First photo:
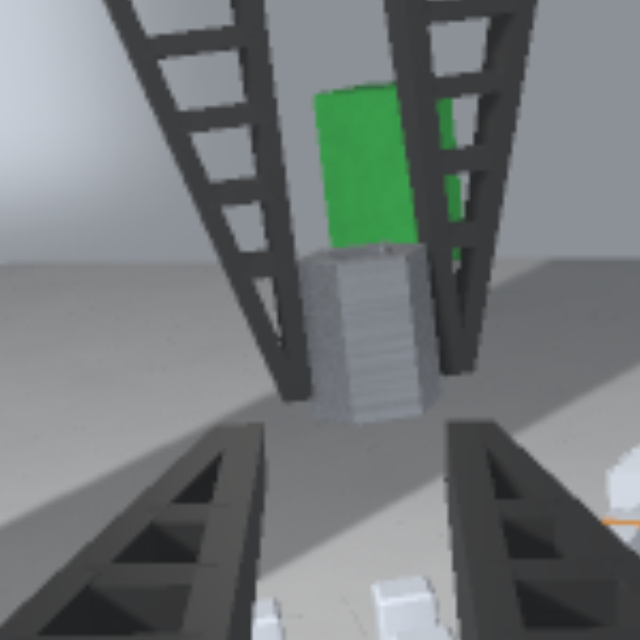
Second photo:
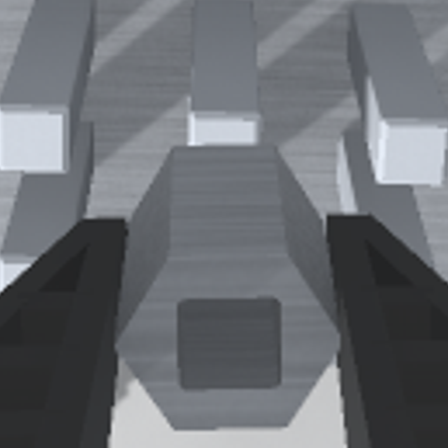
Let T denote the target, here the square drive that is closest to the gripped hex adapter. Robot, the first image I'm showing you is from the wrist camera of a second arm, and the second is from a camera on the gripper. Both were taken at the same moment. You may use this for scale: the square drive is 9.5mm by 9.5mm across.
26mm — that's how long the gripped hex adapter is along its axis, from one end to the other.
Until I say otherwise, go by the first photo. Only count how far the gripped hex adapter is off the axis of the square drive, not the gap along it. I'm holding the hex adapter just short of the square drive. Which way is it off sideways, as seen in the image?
Left.
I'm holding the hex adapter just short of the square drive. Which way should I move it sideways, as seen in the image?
Right.
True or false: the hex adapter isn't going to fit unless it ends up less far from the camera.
True
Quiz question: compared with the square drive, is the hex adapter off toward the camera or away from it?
Away from it
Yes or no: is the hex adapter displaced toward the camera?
No
